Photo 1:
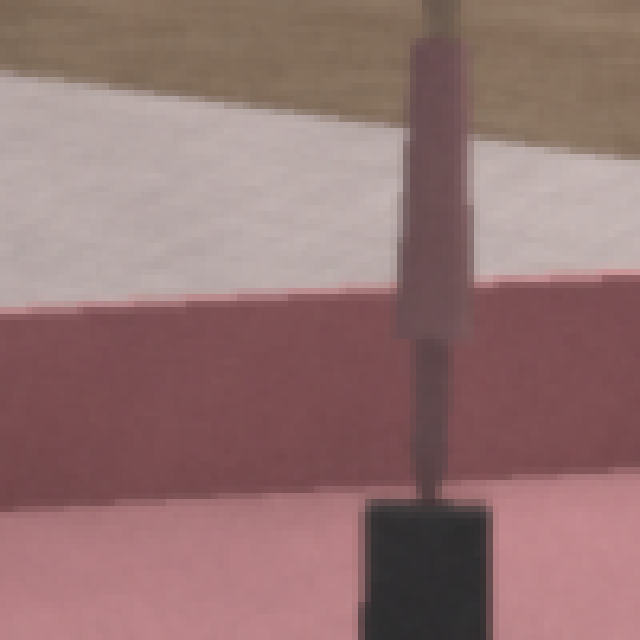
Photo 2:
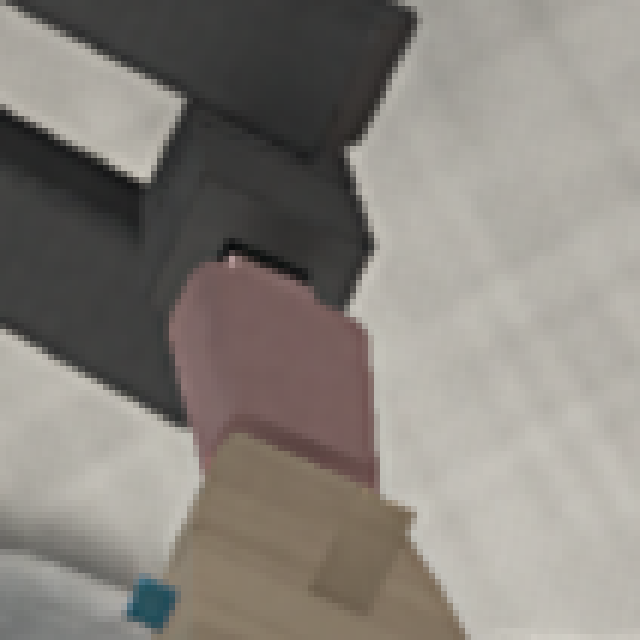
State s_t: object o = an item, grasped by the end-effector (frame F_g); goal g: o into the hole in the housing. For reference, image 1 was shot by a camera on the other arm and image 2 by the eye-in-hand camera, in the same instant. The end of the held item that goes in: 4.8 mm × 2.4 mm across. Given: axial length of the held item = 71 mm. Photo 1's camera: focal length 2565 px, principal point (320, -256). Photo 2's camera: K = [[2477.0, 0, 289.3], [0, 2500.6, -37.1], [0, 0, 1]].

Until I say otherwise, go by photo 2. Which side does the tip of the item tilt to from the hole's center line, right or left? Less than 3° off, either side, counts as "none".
none
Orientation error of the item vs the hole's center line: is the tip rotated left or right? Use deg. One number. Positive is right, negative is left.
0
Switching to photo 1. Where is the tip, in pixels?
(428, 501)
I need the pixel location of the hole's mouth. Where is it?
(428, 503)
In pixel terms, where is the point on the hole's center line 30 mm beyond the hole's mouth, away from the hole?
(438, 42)
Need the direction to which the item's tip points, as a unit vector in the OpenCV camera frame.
[-0.04, 0.97, -0.23]
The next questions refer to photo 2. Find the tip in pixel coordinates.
(261, 277)
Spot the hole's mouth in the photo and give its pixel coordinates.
(259, 276)
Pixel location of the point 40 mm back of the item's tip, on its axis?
(306, 579)
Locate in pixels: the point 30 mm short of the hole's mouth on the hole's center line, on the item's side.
(289, 476)
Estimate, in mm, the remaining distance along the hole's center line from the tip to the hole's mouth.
0 mm
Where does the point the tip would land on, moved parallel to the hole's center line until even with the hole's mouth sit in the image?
(261, 276)
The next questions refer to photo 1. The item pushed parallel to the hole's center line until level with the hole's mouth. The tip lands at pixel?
(428, 503)
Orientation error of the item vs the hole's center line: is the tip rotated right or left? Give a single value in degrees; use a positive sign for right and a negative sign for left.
0
